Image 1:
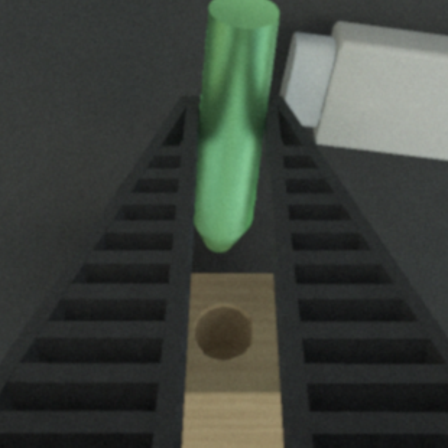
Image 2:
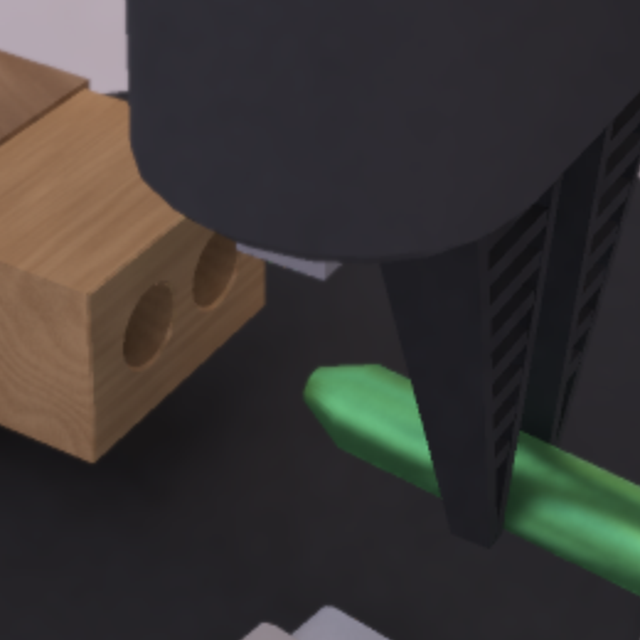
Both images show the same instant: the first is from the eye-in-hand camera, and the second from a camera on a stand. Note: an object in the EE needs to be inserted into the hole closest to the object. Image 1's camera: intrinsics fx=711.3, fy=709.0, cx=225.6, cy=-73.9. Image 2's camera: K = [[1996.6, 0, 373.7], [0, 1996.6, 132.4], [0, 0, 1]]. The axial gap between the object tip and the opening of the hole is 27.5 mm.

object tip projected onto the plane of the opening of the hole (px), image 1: [219, 330]
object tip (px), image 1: [218, 241]
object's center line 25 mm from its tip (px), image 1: [229, 146]
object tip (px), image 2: [315, 385]
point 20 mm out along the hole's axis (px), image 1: [223, 267]
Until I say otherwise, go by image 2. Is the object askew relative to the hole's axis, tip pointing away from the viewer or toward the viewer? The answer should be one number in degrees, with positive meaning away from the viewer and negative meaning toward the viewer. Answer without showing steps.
+3.3
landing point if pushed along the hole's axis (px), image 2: [154, 324]
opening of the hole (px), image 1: [223, 330]
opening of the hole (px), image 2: [151, 326]
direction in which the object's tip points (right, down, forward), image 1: [-0.09, 0.92, 0.39]
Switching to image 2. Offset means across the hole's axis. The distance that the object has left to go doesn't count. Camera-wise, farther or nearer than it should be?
Farther
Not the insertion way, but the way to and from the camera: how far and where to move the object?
0.8 mm closer to the camera
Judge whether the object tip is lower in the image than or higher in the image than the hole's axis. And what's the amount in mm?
0.4 mm higher
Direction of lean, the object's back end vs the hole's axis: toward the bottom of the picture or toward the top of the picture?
down
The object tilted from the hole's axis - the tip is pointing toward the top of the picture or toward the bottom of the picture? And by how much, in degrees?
4.2° up
